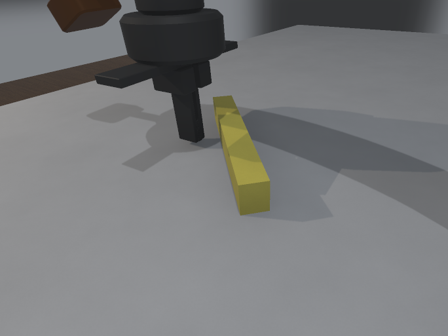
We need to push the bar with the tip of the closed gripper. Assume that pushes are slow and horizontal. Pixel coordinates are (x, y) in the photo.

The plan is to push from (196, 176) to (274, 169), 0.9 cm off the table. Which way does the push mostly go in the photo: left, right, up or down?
right

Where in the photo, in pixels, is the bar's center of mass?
(234, 141)

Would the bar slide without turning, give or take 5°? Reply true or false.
false
